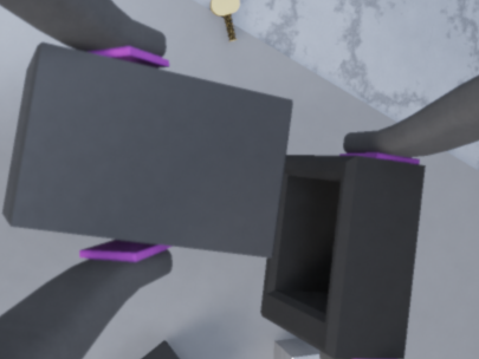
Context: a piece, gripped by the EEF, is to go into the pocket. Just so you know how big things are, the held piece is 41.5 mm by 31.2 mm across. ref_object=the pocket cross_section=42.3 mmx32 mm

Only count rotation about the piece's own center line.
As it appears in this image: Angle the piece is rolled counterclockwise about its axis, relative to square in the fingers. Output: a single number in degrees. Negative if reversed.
2

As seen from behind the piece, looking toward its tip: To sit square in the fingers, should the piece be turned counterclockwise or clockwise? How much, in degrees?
2° clockwise

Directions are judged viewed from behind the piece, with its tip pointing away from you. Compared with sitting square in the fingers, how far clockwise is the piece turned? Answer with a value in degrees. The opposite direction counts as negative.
-2
